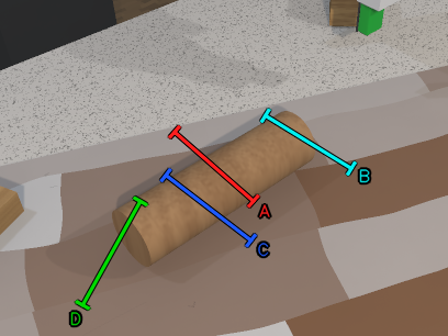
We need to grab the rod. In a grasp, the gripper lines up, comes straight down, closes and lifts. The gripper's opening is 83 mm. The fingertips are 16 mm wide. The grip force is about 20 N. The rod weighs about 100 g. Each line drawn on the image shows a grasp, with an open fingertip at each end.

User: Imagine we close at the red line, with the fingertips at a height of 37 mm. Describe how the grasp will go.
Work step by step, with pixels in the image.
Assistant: Open fingertips: (174, 132) and (253, 201)
Way in: clear.
The fingers overlap it by 3 mm from their tips.
They meet a corner or a slope.
That's too steep for friction to hold.
Answer: It slips out as the fingers close.
